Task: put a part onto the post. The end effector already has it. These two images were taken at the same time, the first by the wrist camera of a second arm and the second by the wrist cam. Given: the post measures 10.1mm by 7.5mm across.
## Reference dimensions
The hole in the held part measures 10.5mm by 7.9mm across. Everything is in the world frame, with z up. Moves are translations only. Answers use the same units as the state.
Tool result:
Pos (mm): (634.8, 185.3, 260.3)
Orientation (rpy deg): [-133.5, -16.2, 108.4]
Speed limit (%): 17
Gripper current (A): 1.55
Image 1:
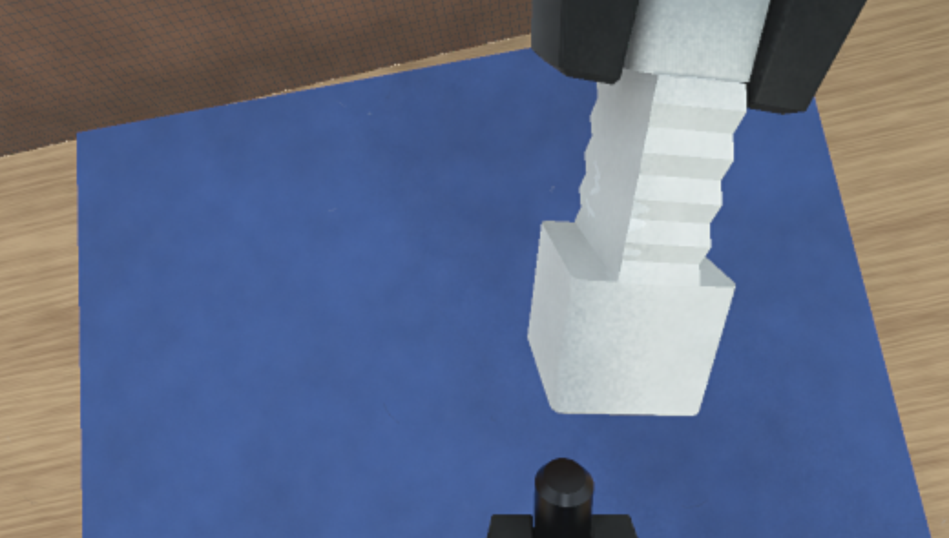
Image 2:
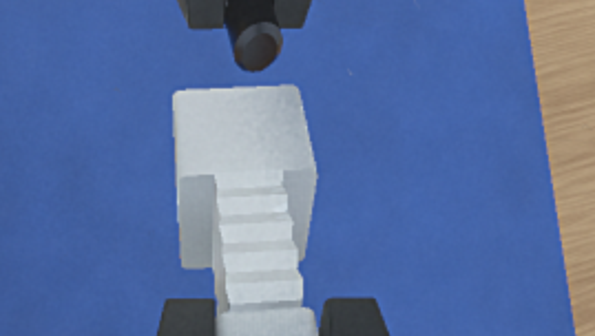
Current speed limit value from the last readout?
17%

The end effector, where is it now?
(634.8, 185.3, 260.3)
